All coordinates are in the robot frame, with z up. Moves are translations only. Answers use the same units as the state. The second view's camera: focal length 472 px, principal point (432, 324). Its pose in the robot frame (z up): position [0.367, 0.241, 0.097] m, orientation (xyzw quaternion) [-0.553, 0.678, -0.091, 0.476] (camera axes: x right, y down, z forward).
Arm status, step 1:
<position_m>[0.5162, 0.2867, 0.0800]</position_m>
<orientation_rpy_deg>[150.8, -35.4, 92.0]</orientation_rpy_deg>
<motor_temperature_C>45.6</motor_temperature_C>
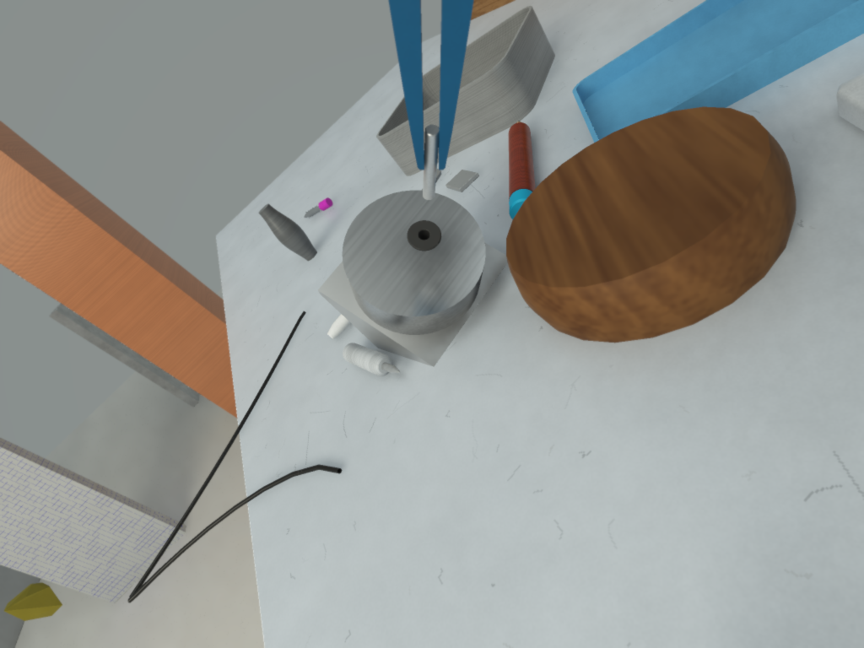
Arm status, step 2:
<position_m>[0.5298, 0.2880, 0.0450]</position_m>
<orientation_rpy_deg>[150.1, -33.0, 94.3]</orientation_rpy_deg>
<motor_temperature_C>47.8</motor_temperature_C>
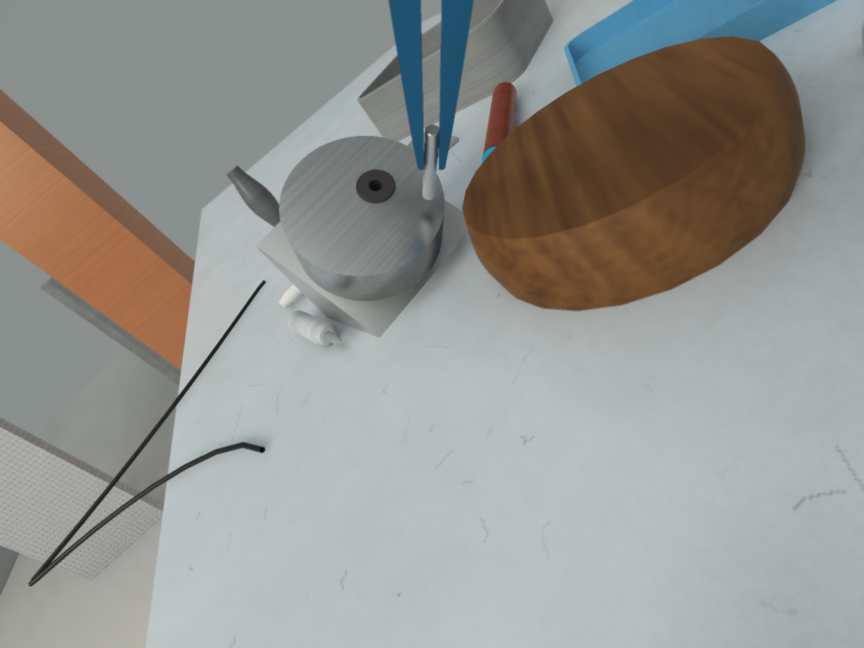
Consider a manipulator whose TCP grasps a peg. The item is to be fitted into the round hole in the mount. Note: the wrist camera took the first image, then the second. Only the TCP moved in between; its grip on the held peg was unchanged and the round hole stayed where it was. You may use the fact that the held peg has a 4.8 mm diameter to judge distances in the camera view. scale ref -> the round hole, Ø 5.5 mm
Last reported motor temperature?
47.8 C
